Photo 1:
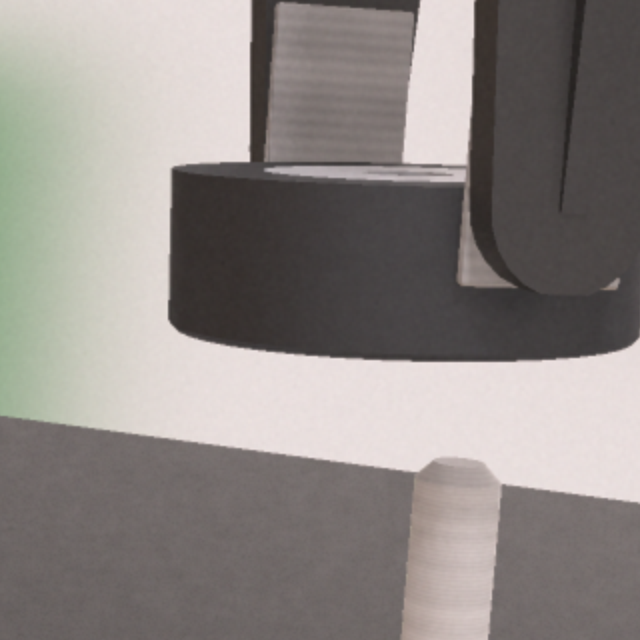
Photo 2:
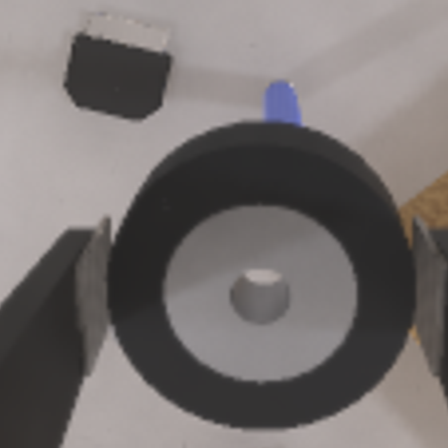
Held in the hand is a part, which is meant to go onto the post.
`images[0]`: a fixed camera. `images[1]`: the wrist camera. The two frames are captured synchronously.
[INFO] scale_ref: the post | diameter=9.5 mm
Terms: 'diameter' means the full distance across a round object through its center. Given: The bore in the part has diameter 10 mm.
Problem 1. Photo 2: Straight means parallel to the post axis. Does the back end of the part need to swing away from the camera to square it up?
No
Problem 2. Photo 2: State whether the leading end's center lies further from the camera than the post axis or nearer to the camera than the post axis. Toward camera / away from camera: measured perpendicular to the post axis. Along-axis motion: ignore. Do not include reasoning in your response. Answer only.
Further
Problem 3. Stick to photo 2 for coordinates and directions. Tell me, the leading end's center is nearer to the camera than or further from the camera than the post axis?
Further
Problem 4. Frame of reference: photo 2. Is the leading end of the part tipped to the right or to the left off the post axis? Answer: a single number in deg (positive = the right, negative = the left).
+2
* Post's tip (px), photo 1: [459, 462]
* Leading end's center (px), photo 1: [403, 332]
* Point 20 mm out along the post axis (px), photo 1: [475, 280]
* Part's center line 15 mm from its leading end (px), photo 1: [407, 196]
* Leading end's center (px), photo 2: [264, 258]
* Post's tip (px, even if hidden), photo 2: [292, 209]
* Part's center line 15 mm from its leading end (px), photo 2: [261, 291]
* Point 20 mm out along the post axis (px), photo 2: [296, 241]
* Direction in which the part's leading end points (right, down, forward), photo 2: [0.04, -0.35, 0.94]
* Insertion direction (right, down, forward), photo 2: [0.00, -0.31, 0.95]
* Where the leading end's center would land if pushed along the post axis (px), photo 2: [263, 235]
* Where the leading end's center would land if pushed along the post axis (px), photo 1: [393, 452]
